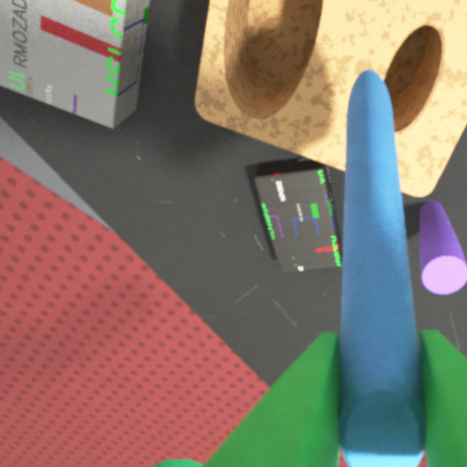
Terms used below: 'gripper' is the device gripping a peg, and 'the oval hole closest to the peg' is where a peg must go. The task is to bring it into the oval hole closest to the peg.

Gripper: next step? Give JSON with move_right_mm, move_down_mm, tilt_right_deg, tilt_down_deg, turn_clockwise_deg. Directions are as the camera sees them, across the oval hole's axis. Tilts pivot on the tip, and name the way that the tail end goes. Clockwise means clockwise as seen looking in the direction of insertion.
{"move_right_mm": 15.0, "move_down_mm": -0.8, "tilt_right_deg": -1, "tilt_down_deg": -8, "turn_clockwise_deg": 23}

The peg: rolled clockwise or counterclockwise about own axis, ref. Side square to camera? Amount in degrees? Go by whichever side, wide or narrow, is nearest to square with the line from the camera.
0.5° clockwise
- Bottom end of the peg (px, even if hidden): [369, 128]
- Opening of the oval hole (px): [409, 83]
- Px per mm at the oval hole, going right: 2.7
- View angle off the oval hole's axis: 14.8°
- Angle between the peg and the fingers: 23.0°
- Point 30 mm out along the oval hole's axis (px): [415, 107]
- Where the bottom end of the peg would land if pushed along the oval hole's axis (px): [369, 85]
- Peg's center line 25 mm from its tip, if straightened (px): [370, 160]
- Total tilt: 8.2°
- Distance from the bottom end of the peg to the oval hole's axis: 15.1 mm
